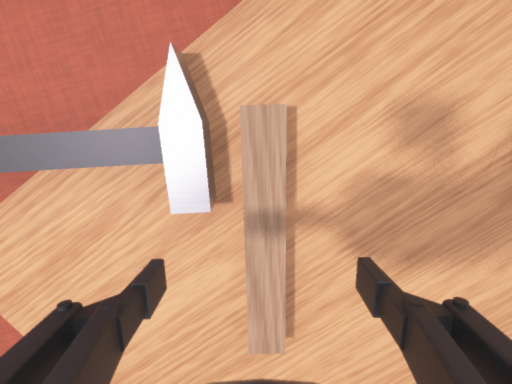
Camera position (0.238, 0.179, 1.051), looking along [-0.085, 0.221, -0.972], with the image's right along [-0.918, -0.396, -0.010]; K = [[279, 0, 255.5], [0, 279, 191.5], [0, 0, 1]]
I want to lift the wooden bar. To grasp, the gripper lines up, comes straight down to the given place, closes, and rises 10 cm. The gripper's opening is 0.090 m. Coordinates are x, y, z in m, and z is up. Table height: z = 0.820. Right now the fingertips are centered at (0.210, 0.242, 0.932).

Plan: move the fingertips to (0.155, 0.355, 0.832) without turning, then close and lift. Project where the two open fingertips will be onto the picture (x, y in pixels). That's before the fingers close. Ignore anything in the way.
(216, 340) and (314, 339)

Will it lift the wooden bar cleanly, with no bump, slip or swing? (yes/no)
yes

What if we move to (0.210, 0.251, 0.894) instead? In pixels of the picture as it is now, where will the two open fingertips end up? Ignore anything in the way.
(181, 254) and (328, 252)

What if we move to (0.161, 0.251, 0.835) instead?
(254, 243) and (363, 242)
